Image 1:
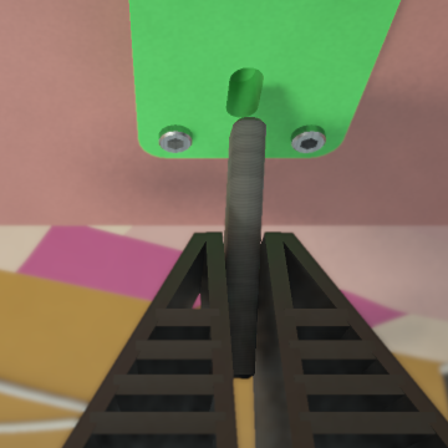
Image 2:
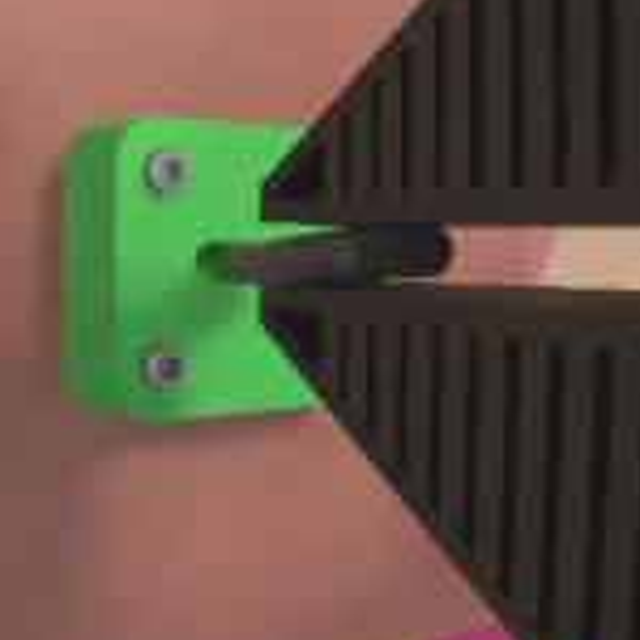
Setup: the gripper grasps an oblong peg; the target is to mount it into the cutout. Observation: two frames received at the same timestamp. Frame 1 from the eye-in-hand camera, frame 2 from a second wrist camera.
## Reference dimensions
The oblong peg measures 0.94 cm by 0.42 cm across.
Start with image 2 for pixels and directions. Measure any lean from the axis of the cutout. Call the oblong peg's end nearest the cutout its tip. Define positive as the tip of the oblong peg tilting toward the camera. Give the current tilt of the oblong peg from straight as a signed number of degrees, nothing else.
-21
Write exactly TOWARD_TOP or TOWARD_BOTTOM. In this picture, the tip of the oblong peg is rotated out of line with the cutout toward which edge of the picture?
TOWARD_BOTTOM
